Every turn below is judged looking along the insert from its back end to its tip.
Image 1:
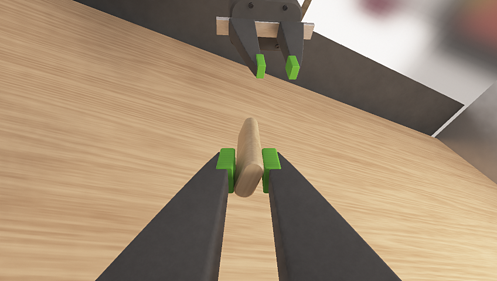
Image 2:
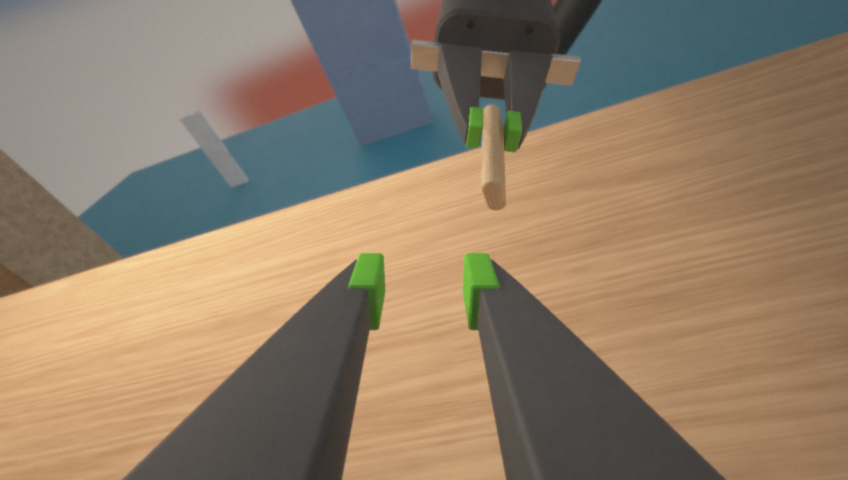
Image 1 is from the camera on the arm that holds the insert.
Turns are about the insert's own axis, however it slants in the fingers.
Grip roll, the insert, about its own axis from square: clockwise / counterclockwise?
Clockwise
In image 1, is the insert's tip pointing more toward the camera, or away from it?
Away
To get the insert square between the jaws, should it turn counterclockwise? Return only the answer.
Yes
